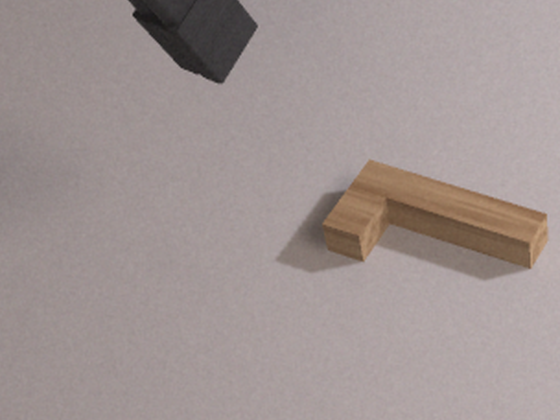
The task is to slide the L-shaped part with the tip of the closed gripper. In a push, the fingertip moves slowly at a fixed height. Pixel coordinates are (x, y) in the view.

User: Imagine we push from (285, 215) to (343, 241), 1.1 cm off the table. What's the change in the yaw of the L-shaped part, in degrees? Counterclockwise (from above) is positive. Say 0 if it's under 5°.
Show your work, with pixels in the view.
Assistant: In the view, it goes mostly right.
The center of mass is at (428, 215).
The push's line passes below the center of mass.
Pushing right, below the center of mass, turns it counterclockwise.
Answer: 14
